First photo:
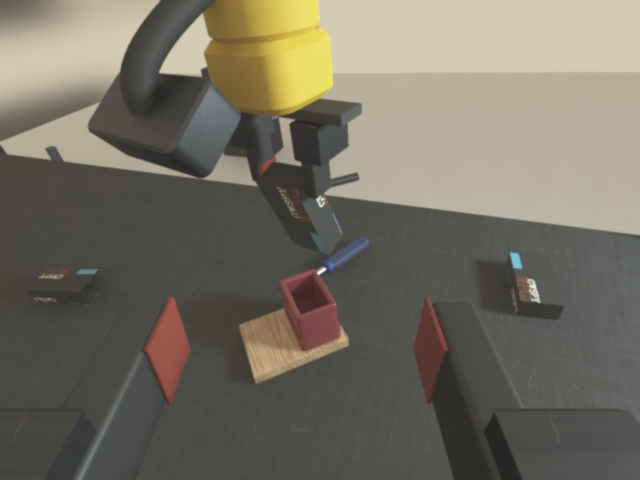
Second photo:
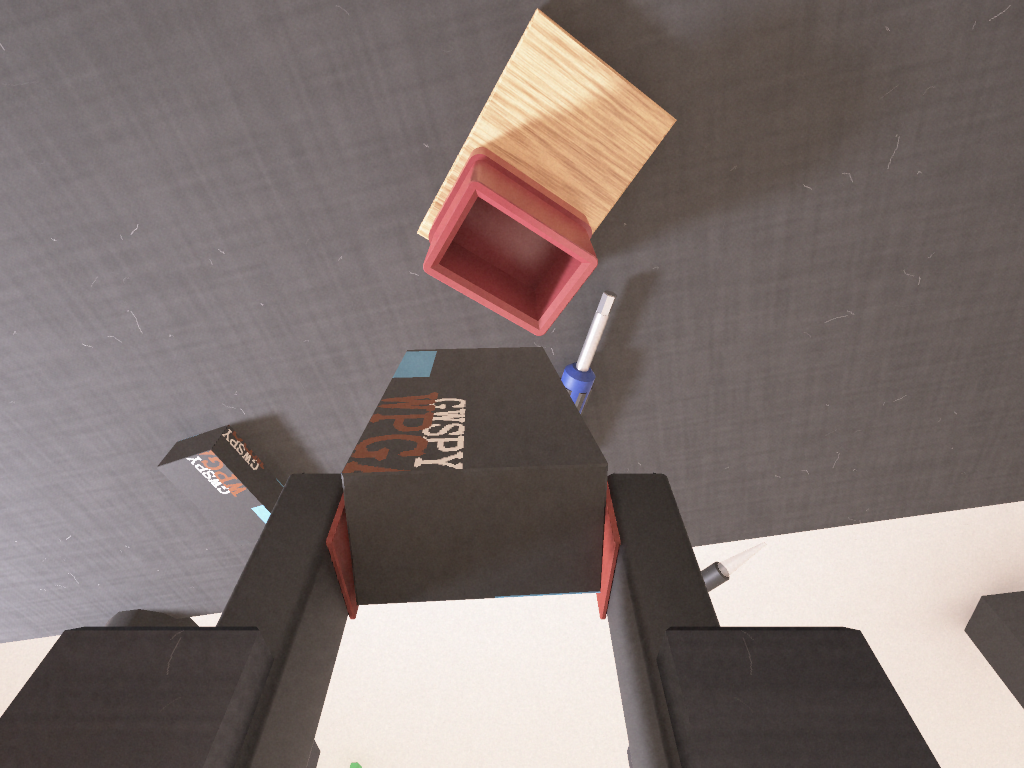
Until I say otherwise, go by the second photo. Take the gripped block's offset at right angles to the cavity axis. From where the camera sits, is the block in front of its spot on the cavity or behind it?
behind
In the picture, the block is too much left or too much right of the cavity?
Too much left
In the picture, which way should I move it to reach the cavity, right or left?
right
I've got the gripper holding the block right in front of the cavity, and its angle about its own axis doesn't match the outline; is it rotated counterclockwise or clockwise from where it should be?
It's rotated 32.4° counterclockwise from where it should be.
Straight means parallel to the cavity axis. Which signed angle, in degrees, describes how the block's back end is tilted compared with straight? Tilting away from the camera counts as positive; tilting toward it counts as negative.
-17.7°
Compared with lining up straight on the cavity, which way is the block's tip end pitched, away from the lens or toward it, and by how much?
Away from the lens, 17.7°
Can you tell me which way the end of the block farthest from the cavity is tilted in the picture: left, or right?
Right
